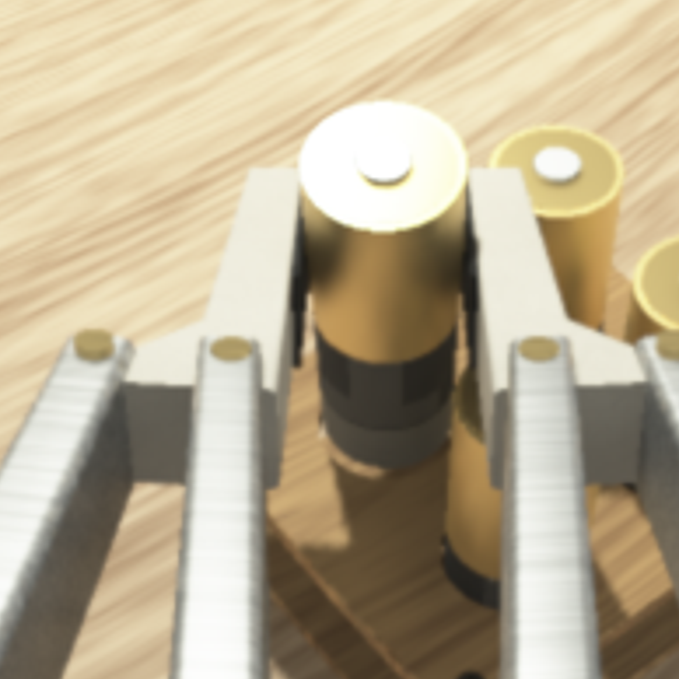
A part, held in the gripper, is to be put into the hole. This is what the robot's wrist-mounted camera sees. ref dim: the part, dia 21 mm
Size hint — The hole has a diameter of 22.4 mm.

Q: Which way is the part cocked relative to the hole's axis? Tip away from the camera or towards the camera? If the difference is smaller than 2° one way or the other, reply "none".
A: away
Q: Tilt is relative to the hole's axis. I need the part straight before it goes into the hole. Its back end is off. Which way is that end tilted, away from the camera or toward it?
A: Toward the camera.
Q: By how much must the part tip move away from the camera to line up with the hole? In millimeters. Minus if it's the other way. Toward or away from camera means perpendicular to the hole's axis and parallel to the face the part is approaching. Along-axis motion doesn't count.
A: 0
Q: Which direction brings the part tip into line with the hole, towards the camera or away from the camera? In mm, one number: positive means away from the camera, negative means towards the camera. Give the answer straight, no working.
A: 0
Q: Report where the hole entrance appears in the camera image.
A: (387, 424)
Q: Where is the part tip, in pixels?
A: (387, 414)
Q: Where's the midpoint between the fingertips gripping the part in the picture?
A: (385, 214)
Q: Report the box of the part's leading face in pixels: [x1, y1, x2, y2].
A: [322, 361, 453, 469]
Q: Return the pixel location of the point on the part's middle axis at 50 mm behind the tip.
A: (384, 249)
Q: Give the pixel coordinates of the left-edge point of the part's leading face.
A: (322, 414)
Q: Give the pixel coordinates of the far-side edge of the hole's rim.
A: (387, 373)
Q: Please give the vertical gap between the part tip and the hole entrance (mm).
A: 3 mm
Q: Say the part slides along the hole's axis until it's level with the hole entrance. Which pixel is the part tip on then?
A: (387, 424)
